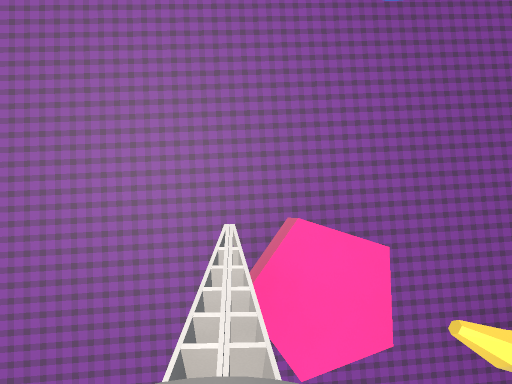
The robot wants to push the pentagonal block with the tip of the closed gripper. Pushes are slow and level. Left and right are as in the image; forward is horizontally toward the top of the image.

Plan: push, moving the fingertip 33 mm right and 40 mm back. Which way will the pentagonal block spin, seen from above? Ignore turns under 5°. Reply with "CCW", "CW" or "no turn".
CCW
